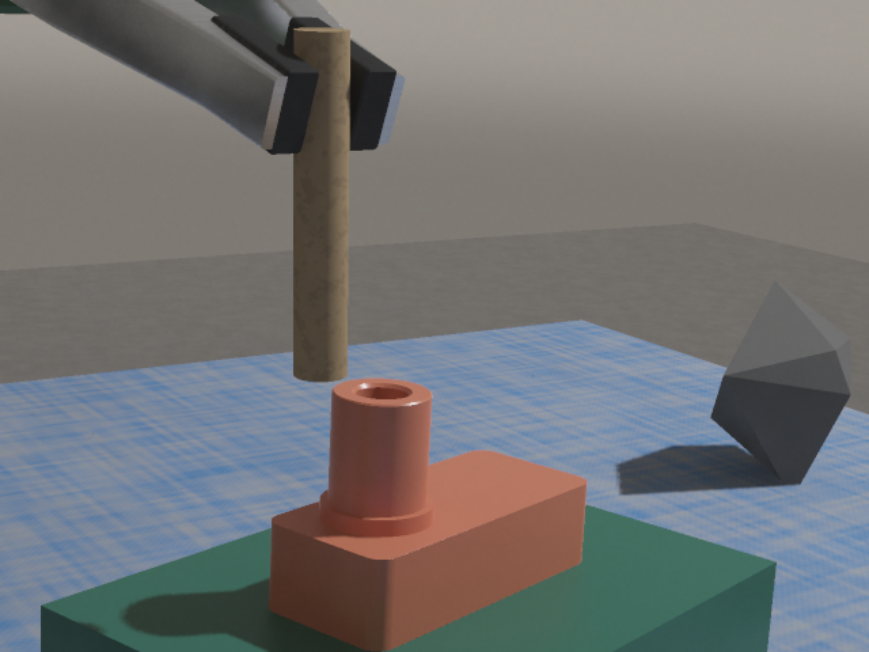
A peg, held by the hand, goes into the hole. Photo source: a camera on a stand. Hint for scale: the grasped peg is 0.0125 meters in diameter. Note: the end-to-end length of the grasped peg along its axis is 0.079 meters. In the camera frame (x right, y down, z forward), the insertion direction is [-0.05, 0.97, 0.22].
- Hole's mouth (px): [382, 391]
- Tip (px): [320, 374]
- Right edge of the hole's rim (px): [409, 392]
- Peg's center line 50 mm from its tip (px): [321, 161]
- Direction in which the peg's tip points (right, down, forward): [-0.02, 0.97, 0.25]
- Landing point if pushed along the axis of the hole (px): [319, 400]
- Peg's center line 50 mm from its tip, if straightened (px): [327, 161]
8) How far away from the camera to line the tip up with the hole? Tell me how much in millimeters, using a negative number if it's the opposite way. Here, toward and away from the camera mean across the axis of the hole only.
10.5
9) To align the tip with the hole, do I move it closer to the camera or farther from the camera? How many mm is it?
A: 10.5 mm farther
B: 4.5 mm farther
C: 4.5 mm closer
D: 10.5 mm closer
A
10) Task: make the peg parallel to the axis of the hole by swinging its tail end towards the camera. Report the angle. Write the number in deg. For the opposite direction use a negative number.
-1.3
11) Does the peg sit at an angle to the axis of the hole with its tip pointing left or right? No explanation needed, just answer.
Right
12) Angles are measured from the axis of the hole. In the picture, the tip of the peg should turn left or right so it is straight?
left
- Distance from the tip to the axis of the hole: 18.1 mm
